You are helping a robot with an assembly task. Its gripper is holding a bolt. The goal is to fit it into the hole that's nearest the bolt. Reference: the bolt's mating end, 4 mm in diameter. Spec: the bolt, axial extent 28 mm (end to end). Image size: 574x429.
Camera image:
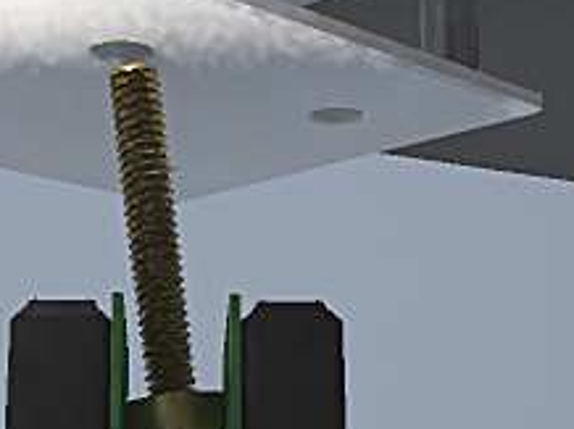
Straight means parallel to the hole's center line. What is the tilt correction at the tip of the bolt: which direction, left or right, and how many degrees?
Right, 7°

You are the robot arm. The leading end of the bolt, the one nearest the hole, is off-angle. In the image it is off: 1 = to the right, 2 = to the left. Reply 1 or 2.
2

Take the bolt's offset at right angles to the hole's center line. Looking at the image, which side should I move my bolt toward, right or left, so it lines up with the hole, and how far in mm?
Left, 0.9 mm

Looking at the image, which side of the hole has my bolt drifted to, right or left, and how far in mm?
Right, 0.9 mm
